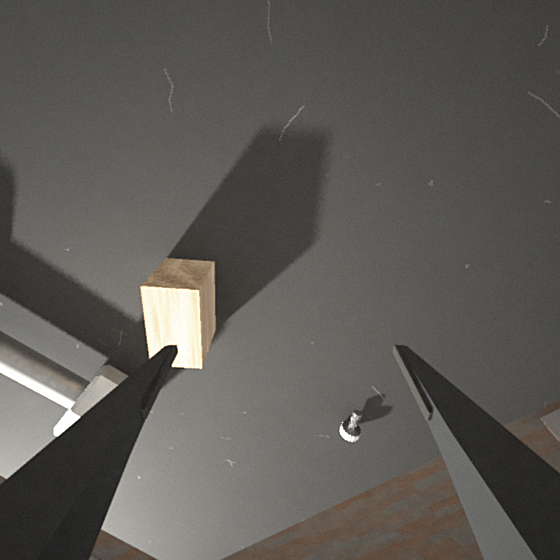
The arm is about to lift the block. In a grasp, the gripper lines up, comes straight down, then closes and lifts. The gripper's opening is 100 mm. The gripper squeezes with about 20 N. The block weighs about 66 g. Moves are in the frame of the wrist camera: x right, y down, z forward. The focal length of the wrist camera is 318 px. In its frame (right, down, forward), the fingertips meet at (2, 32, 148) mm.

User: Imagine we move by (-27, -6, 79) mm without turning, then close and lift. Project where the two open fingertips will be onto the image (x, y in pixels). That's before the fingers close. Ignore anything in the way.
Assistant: (176, 315) and (316, 315)

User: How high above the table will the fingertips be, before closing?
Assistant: 31 mm

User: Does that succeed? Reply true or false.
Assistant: false

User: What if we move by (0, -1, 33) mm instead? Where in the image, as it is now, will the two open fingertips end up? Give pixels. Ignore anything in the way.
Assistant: (196, 333) and (372, 333)

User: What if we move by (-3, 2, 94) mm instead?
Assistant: (213, 324) and (344, 324)
